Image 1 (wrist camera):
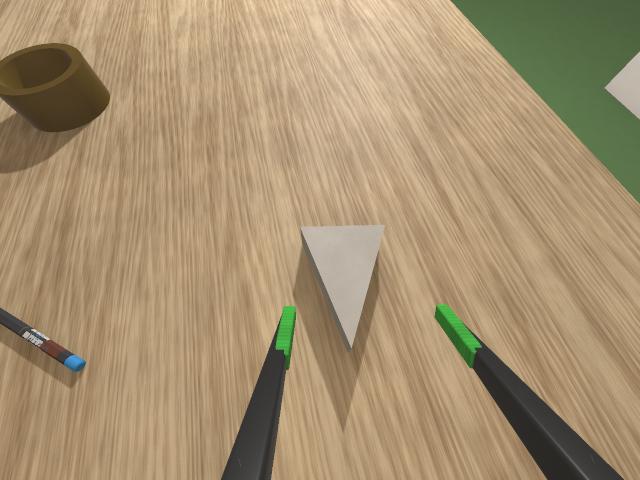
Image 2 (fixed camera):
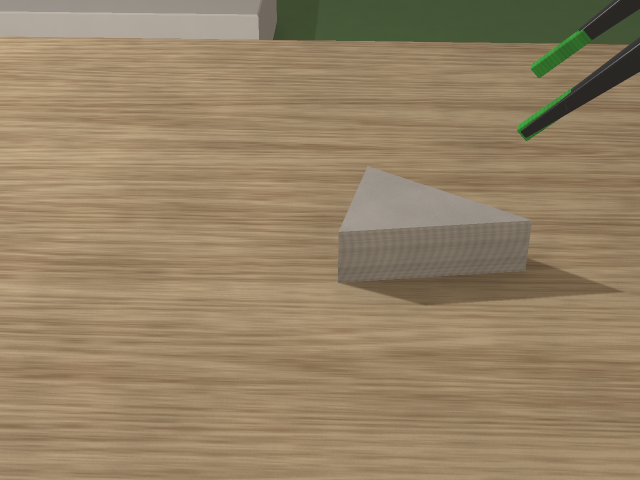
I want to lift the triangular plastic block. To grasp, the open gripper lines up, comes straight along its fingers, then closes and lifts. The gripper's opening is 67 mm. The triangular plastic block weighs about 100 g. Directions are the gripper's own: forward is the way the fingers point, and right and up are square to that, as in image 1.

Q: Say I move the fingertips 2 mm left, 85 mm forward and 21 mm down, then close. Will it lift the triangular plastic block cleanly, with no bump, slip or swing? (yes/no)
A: yes

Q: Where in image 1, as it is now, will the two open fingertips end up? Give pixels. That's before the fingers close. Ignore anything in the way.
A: (302, 275) and (385, 275)

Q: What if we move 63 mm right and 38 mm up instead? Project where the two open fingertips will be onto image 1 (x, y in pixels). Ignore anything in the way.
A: (435, 236) and (587, 235)

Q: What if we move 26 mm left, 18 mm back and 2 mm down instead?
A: (230, 341) and (389, 339)
